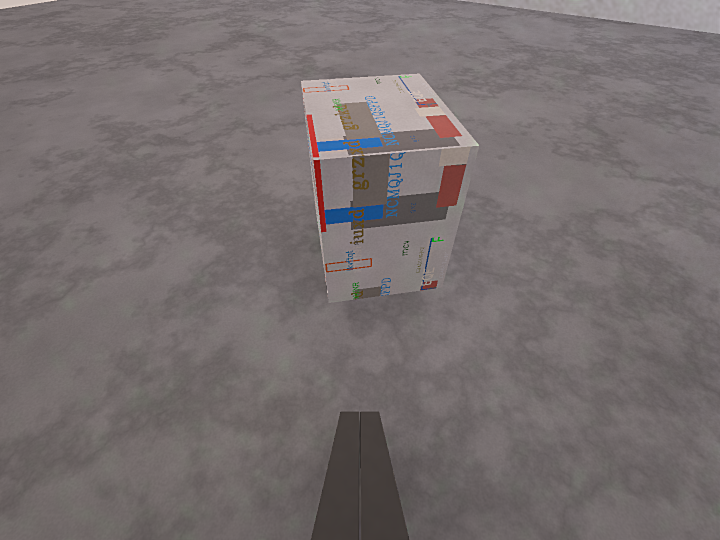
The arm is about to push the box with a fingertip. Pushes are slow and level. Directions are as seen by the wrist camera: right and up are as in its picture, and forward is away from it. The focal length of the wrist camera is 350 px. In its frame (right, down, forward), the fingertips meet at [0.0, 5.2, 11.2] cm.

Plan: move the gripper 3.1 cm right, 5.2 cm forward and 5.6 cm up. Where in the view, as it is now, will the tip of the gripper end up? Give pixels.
[426, 261]

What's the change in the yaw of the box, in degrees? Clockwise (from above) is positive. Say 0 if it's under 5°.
-12
